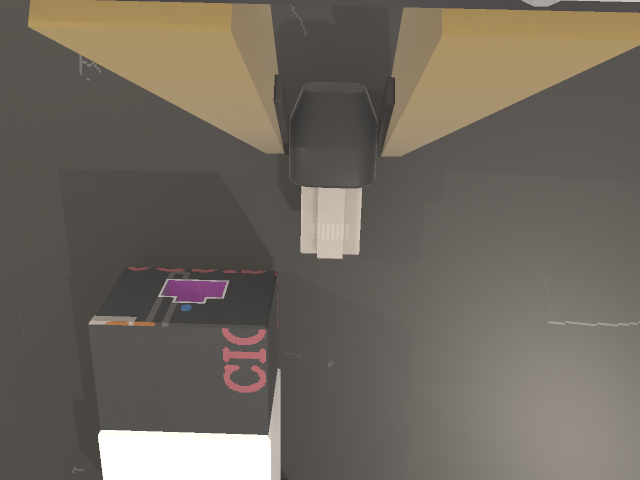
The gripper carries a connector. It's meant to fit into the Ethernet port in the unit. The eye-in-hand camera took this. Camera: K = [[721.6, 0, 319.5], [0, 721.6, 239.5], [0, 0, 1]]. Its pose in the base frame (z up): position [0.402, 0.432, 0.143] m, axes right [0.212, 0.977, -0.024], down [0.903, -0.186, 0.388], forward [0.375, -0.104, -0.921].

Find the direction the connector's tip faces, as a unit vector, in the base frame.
[0.97, -0.23, 0.00]
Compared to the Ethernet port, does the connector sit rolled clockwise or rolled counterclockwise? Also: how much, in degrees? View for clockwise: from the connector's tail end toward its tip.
0 deg
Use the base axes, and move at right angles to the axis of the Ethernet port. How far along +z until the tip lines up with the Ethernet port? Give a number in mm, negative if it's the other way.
3
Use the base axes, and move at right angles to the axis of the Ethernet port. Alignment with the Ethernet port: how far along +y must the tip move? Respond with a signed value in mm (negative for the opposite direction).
-27
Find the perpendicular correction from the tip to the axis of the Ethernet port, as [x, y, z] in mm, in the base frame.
[-6.3, -26.5, 3.4]
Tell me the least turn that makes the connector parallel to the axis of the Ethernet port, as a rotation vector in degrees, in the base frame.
[0, 0, 0]
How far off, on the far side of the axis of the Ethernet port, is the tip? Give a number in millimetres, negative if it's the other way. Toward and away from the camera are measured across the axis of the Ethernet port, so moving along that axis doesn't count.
1
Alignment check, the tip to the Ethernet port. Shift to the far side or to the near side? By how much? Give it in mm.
Near side, 1 mm
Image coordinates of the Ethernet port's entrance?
(194, 288)
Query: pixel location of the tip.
(329, 247)
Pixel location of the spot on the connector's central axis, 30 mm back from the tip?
(334, 100)
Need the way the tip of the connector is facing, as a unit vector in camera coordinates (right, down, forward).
[-0.02, 0.92, 0.39]
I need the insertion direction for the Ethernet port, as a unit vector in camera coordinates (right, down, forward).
[-0.02, 0.92, 0.39]
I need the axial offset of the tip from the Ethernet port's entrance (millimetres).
8 mm
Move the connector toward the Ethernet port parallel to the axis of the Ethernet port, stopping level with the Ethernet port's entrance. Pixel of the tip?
(328, 284)
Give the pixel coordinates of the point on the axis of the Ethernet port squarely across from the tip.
(192, 251)
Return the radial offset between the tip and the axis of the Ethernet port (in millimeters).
27 mm
